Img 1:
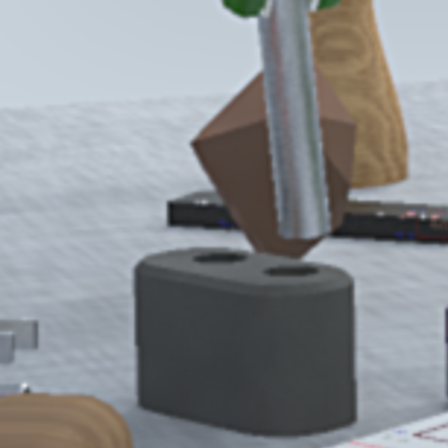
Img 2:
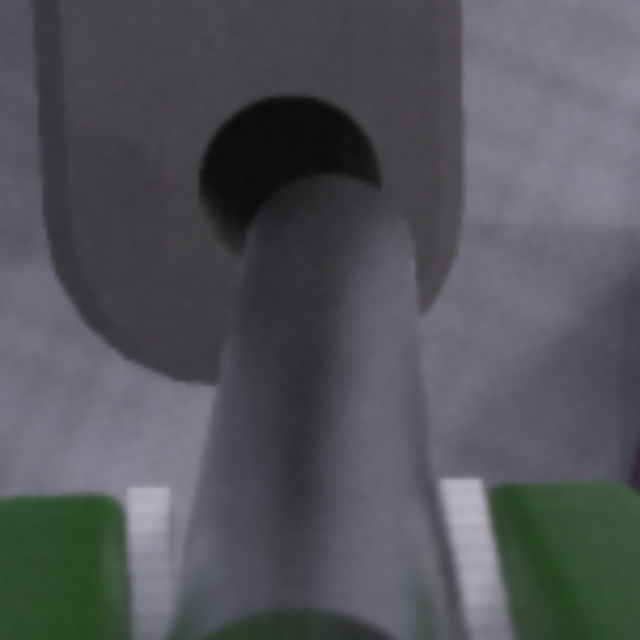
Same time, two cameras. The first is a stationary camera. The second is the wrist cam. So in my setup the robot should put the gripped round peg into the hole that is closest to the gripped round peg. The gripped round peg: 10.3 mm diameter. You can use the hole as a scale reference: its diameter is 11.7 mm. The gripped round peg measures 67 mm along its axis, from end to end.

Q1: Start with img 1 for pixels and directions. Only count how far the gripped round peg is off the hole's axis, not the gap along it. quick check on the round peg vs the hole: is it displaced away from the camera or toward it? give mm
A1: toward the camera, 1 mm
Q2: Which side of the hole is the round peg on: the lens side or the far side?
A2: the lens side
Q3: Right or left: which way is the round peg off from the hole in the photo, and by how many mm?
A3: Right, 3 mm
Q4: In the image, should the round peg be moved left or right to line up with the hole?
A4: Left
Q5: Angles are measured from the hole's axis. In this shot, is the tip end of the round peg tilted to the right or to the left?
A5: It's tilted to the right.
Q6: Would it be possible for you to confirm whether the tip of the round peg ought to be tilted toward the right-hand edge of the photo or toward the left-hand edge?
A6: It ought to be tilted toward the left-hand edge.
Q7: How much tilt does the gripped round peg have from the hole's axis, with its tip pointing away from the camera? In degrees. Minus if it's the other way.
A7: 4
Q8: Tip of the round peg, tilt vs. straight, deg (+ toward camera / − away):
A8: -4°
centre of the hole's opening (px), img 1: (291, 271)
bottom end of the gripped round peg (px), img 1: (305, 232)
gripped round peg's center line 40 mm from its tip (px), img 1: (285, 41)
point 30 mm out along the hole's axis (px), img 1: (287, 126)
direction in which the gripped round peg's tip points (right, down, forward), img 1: [0.10, 0.98, 0.19]
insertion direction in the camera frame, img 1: [0.02, 0.99, 0.13]
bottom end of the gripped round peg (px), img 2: (328, 256)
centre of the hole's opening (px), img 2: (289, 184)
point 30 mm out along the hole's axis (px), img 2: (334, 310)
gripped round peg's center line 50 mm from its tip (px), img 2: (312, 561)
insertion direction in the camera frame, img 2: [-0.01, -0.17, 0.99]
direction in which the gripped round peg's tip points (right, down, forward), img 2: [0.10, -0.16, 0.98]
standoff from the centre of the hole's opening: 8 mm
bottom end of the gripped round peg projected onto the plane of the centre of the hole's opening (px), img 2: (316, 225)
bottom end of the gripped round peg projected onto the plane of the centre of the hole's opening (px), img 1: (306, 271)
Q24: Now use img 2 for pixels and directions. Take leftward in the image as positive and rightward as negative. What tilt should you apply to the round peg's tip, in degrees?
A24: 6°
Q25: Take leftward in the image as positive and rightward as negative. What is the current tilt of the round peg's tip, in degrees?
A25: -6°
